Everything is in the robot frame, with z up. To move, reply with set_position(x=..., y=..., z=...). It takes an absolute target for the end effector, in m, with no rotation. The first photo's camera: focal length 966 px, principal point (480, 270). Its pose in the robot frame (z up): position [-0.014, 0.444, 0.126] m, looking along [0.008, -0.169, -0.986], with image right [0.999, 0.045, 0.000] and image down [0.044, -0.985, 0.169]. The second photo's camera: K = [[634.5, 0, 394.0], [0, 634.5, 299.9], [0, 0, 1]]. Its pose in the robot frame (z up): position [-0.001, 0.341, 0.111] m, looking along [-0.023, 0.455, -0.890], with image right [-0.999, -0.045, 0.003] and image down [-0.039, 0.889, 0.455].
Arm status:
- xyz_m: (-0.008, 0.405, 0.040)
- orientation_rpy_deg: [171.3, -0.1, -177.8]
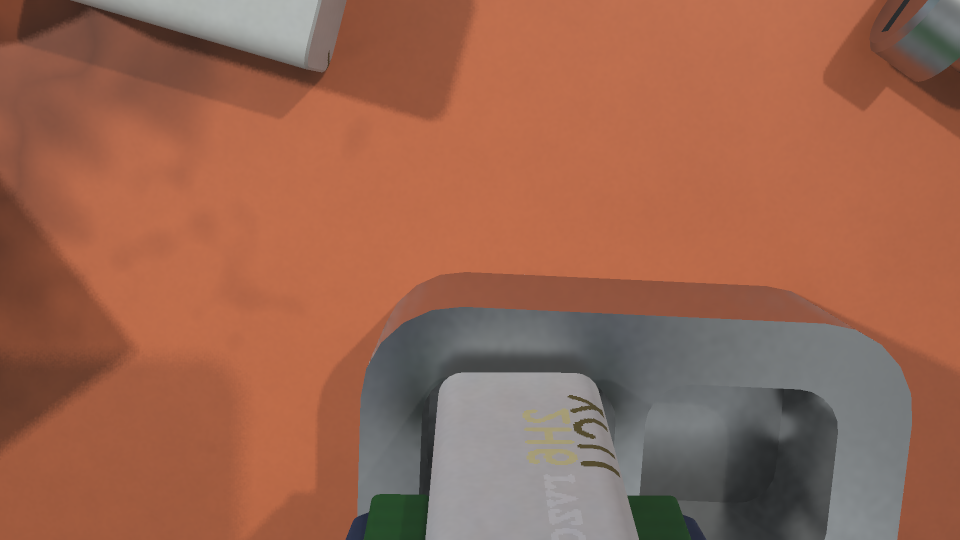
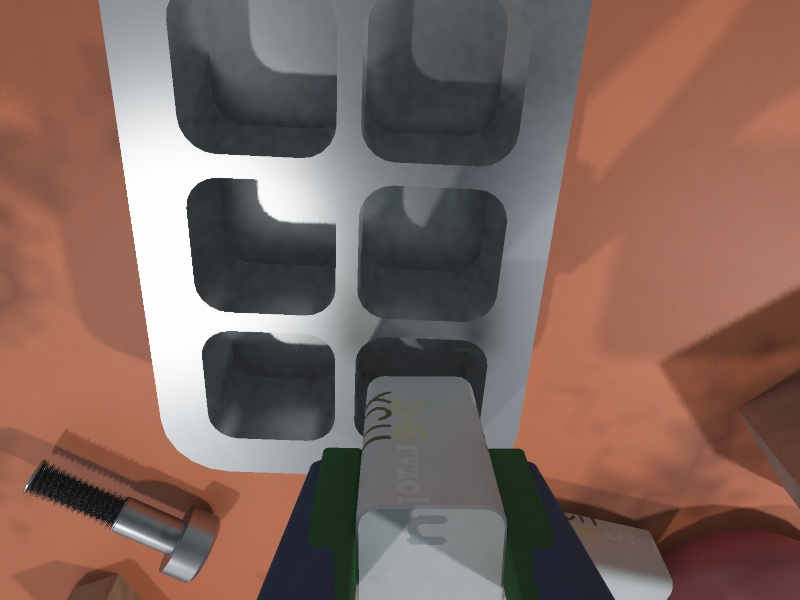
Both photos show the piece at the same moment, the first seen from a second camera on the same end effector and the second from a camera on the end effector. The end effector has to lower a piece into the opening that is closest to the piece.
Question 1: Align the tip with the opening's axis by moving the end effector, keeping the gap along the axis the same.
set_position(x=-0.008, y=0.401, z=0.040)
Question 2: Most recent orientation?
[171.3, -0.1, -177.8]
